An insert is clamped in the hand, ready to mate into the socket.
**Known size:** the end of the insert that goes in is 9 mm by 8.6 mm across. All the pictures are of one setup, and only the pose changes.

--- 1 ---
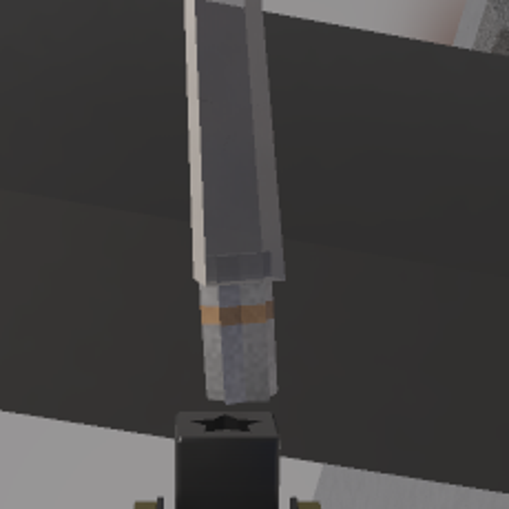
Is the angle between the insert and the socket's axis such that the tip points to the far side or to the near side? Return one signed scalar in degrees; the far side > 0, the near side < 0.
-4.5
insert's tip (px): x=243, y=398
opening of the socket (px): x=226, y=423
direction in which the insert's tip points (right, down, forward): [0.07, 0.95, 0.29]

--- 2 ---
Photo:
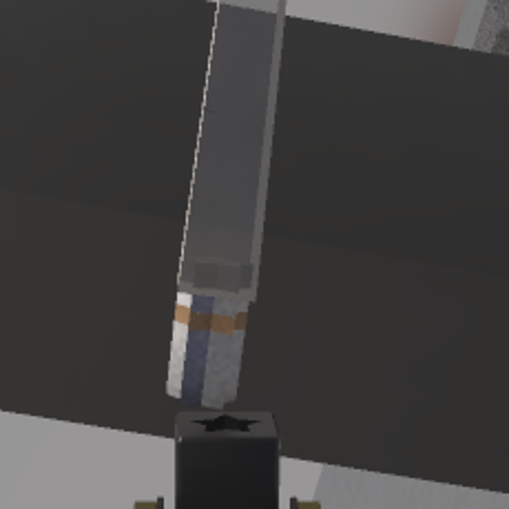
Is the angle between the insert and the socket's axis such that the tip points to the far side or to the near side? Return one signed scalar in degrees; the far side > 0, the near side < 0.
0.0
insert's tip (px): x=200, y=400
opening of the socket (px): x=226, y=423
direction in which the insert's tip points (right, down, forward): [-0.12, 0.92, 0.37]
